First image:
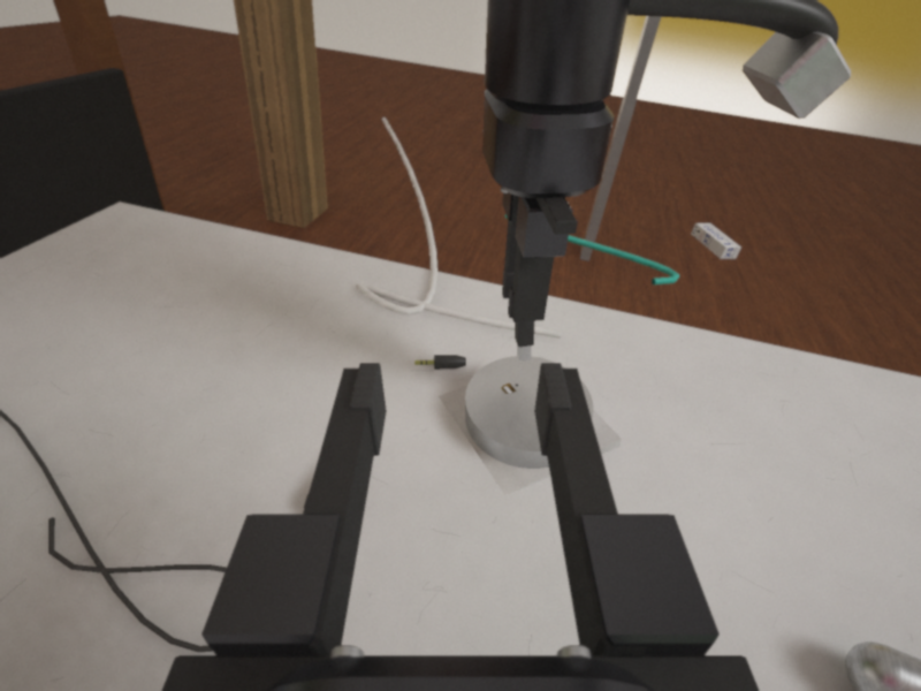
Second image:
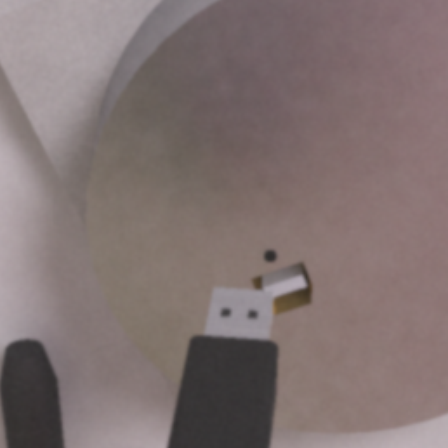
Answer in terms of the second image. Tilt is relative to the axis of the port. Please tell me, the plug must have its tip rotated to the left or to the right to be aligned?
To the left.
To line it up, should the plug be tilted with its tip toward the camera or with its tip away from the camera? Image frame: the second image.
Tilt it 2° with its tip away from the camera.
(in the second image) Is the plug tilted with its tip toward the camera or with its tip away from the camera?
It's tilted 2° with its tip toward the camera.
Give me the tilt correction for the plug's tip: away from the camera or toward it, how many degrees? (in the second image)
Away from the camera, 2°
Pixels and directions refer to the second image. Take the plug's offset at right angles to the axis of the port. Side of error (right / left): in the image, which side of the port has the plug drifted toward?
Left
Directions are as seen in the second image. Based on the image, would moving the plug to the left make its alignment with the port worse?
Yes
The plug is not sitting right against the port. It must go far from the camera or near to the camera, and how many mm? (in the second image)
Far from the camera, by 10.3 mm.
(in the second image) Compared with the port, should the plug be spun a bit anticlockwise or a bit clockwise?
anticlockwise
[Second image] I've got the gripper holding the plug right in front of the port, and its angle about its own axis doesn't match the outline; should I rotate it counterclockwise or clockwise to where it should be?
Rotate it 21° counterclockwise.
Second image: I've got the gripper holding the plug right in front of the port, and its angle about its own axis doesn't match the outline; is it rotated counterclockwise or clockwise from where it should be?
It's rotated 21° clockwise from where it should be.
